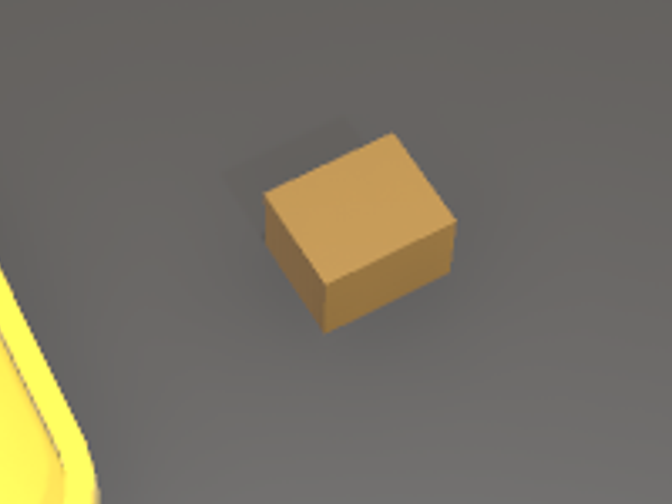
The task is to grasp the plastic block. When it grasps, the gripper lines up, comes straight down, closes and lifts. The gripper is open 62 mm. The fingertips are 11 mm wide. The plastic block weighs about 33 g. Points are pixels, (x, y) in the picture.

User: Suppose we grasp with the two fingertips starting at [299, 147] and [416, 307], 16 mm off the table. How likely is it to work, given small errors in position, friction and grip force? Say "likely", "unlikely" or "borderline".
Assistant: likely
